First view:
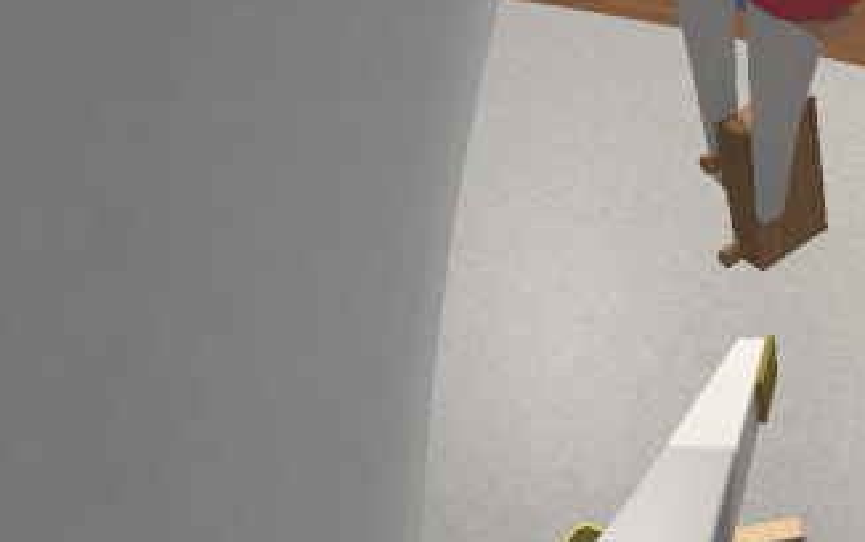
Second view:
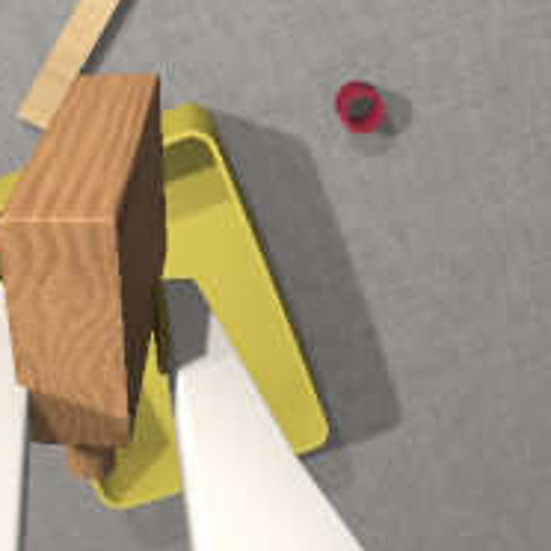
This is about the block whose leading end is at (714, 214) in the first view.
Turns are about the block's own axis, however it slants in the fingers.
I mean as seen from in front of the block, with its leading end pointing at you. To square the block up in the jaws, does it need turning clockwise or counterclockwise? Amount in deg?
10° clockwise
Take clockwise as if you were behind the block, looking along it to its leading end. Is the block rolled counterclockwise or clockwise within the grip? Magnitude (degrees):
10° clockwise
